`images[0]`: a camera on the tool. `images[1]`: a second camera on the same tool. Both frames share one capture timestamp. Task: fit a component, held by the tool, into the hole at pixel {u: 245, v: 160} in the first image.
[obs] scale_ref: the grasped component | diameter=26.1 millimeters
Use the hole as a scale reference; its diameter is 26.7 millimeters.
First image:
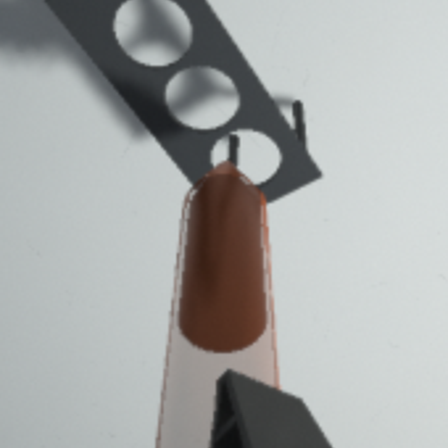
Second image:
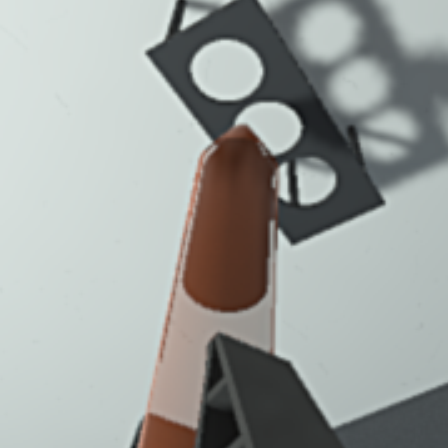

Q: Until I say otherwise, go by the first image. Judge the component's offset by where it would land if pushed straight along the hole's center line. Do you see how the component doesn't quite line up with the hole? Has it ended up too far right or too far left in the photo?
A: It's ended up too far left.

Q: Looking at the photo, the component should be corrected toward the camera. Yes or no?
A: No

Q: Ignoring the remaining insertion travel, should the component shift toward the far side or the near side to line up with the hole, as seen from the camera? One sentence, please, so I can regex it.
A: It should shift toward the far side.

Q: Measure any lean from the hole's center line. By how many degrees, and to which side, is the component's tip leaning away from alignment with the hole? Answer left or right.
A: 2.5 degrees, left

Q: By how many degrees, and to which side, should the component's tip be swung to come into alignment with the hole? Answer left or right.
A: 2.5 degrees, right
